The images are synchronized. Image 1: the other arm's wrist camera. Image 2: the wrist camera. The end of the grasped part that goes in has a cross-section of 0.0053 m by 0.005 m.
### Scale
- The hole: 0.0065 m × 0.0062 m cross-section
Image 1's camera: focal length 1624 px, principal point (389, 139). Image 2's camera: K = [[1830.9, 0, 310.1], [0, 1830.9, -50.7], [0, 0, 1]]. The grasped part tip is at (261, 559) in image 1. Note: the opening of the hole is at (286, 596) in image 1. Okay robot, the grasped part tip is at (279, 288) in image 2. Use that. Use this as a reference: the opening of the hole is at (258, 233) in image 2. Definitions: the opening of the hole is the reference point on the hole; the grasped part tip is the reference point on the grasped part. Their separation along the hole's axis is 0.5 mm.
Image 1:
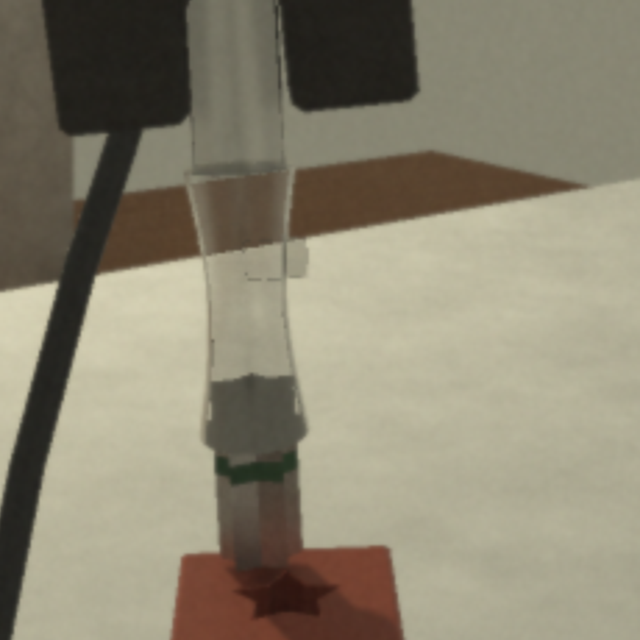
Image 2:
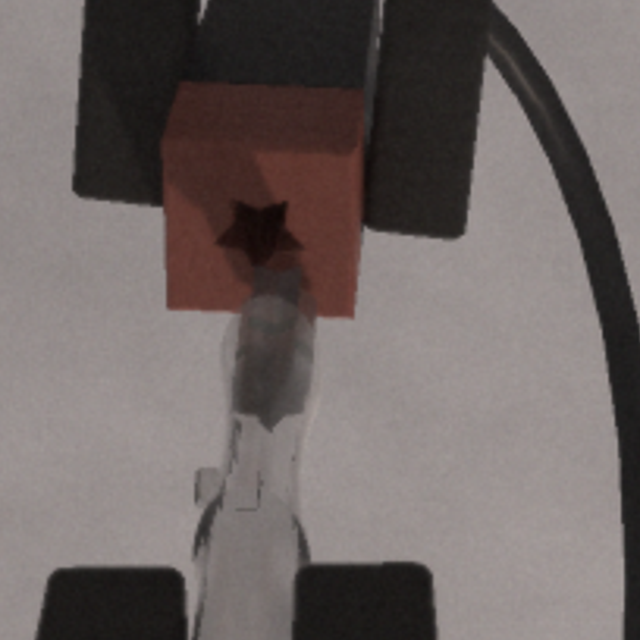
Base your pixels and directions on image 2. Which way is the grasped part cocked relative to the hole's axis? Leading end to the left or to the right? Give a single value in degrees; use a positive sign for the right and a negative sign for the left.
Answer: -3

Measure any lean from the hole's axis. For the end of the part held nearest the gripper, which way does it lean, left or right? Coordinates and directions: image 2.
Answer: right

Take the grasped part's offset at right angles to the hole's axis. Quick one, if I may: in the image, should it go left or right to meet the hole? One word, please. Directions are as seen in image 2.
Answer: left

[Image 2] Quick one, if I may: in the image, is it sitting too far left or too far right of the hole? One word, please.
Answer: right

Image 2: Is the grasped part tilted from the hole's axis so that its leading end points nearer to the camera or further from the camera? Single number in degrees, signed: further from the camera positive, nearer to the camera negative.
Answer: -7

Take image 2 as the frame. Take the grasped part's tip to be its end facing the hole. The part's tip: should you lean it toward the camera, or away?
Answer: away

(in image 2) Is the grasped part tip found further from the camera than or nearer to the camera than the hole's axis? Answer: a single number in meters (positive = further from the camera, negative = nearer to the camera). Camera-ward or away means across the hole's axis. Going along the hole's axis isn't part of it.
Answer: +0.004

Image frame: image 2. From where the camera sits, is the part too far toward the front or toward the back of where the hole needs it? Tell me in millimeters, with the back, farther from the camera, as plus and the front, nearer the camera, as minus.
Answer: +4 mm
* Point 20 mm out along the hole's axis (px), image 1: (278, 274)
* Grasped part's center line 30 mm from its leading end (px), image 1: (234, 79)
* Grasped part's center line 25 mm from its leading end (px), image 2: (251, 569)
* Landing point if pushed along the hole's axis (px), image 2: (280, 284)
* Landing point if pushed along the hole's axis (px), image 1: (262, 567)

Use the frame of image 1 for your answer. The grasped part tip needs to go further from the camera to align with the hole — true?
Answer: No
